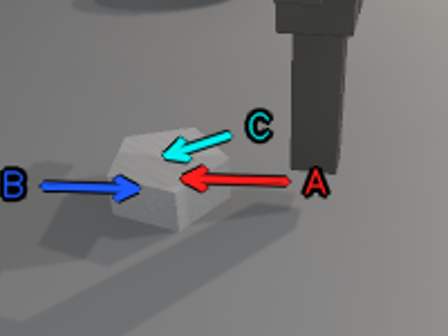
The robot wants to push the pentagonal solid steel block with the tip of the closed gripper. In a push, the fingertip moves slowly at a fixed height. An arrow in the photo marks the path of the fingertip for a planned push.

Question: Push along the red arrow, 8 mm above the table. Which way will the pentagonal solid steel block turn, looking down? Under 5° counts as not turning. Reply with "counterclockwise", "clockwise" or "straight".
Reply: straight
